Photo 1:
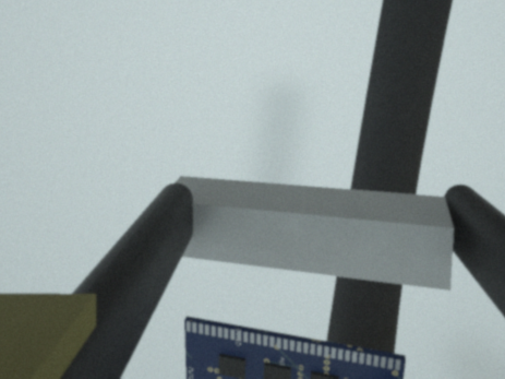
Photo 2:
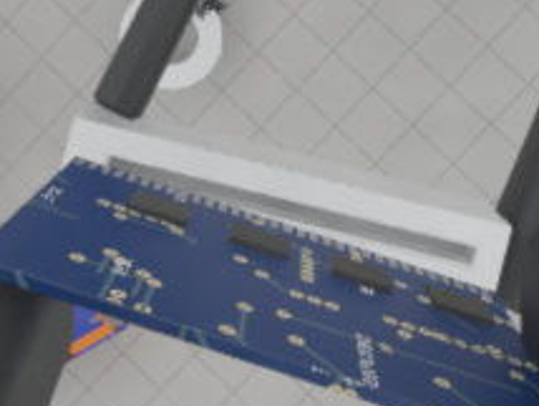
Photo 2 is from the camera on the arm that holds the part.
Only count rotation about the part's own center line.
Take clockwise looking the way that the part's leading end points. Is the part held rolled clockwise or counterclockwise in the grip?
clockwise
